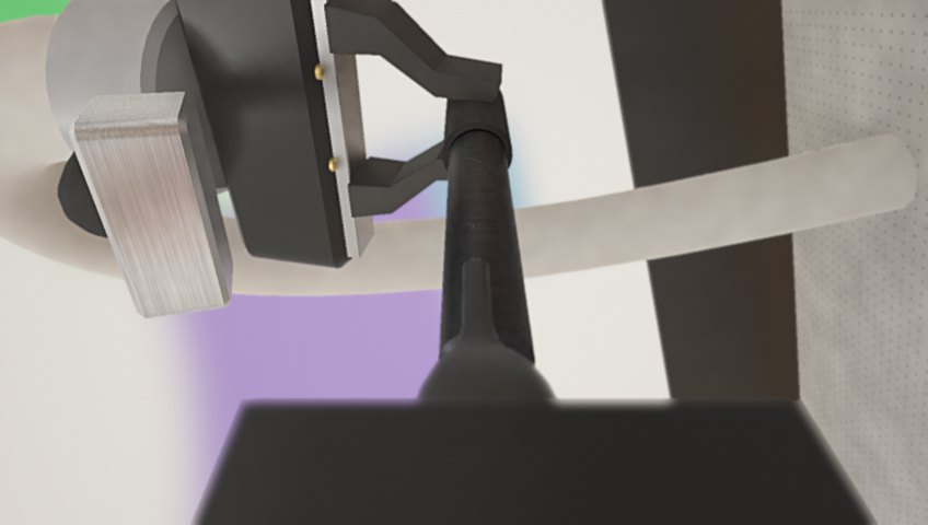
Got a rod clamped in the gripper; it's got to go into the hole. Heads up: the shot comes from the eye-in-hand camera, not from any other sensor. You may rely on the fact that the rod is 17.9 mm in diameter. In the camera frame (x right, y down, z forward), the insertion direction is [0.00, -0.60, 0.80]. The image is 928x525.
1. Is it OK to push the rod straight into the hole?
Yes. It's lined up and straight, so slide it straight in.
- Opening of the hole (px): (477, 155)
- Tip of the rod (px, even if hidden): (477, 156)
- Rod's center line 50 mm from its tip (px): (481, 246)
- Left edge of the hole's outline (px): (448, 157)
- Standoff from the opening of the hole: 0.2 mm
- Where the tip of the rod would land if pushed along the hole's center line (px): (477, 155)
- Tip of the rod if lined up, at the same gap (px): (477, 156)
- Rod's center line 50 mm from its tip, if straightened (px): (481, 247)
